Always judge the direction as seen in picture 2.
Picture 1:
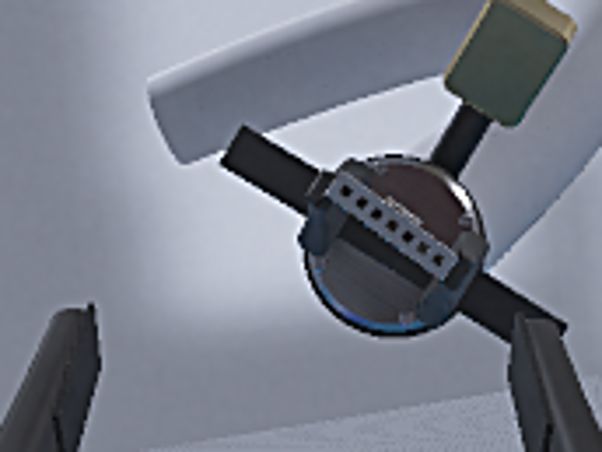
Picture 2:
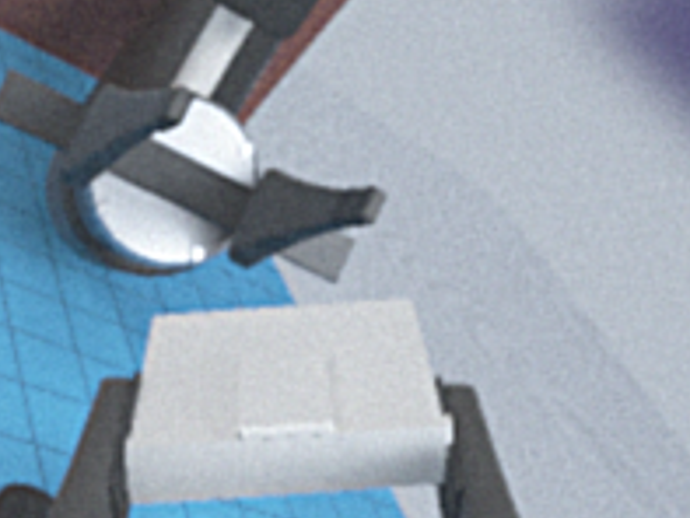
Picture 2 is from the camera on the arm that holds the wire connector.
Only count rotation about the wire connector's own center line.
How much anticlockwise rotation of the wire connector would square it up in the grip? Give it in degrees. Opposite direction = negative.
-5
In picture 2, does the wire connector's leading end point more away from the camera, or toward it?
Away
